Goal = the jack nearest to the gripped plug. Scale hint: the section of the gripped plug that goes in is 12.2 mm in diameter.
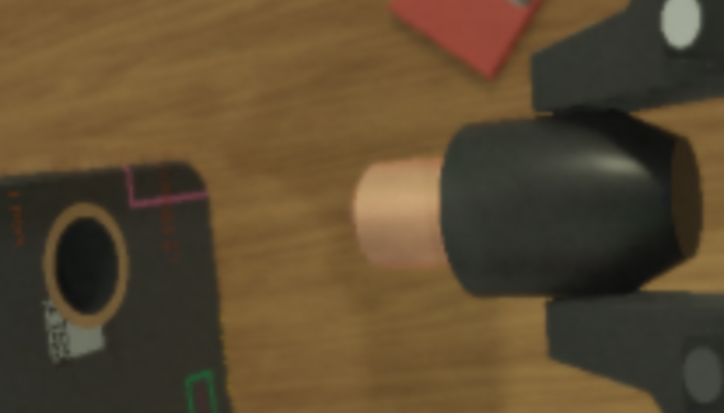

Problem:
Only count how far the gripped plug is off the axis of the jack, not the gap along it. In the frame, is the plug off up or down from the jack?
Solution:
up
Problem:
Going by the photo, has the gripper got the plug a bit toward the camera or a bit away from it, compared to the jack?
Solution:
A bit away from the camera, 4.9 mm.
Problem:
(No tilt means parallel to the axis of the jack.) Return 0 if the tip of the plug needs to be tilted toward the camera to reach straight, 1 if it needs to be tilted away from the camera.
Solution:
0
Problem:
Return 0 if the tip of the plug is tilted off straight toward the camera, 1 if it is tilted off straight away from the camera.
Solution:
1
